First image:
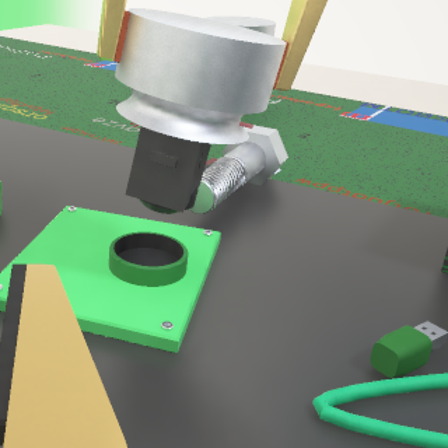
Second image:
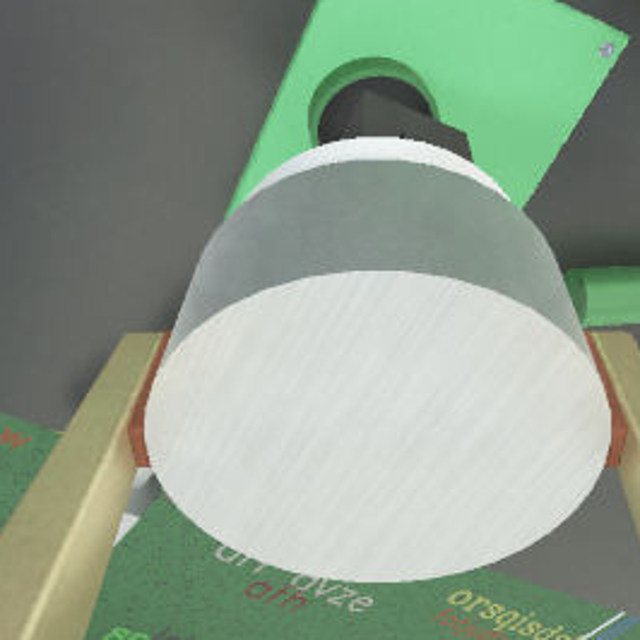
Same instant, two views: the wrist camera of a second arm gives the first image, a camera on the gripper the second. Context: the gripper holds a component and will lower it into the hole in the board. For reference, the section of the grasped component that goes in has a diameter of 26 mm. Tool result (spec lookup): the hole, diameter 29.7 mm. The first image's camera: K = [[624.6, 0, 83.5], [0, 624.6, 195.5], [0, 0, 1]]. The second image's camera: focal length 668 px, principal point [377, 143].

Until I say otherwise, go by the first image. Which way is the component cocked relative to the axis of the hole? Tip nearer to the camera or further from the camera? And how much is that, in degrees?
Nearer, 2°
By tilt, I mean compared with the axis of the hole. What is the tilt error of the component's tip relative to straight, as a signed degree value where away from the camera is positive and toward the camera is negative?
-2°
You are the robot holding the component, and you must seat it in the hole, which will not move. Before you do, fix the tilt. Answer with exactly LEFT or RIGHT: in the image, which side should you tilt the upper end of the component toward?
LEFT
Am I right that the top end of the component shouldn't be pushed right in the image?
Yes
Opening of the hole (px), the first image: [148, 249]
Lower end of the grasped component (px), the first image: [160, 206]
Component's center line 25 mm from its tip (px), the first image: [175, 148]
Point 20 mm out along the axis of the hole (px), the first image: [151, 206]
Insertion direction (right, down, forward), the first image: [-0.02, 0.92, 0.40]
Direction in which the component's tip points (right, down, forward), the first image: [-0.18, 0.91, 0.38]
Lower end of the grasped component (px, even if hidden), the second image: [377, 163]
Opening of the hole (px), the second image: [376, 130]
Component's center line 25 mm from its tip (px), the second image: [377, 229]
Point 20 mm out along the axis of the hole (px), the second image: [390, 170]
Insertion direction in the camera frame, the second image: [-0.17, -0.46, 0.87]
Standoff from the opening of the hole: 21 mm
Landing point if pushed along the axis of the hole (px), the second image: [363, 122]
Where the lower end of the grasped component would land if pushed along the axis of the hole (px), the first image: [157, 251]
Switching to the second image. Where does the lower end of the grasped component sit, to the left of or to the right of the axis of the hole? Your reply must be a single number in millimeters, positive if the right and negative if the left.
-2
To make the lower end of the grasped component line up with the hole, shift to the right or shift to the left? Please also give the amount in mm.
Right, 2 mm
